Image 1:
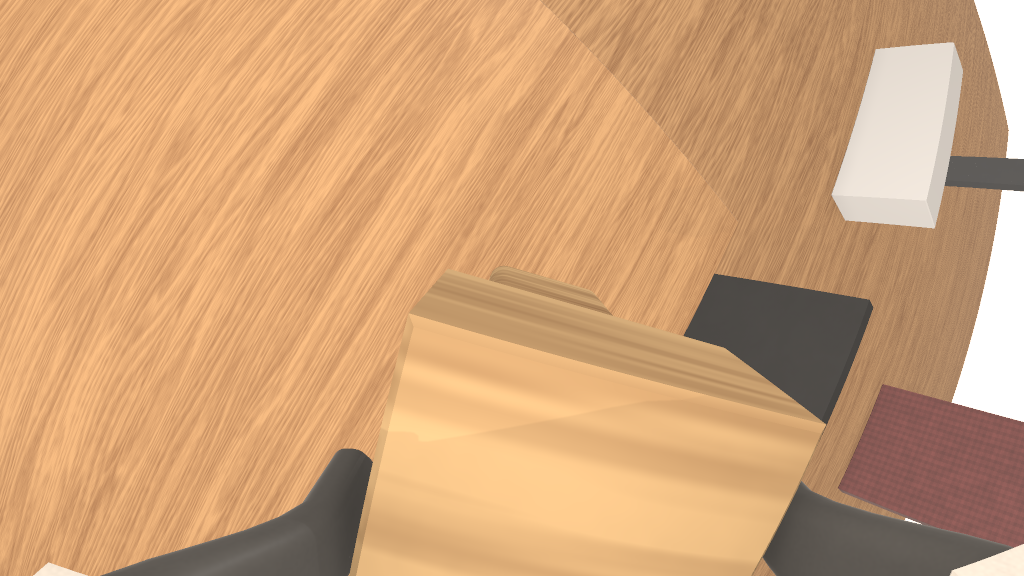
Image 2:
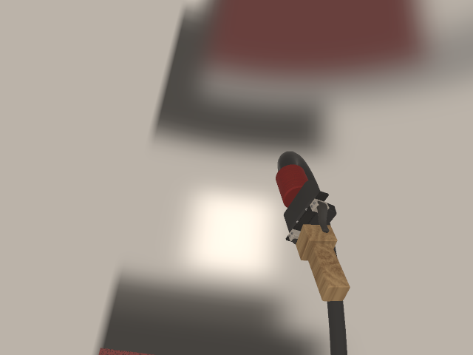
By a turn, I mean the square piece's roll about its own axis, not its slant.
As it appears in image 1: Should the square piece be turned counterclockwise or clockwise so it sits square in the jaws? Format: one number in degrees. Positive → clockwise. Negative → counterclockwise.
-16
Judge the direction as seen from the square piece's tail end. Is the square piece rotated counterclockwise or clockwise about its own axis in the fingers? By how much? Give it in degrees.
clockwise, 16°
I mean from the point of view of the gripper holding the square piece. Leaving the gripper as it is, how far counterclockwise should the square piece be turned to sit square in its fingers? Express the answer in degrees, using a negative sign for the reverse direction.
+16
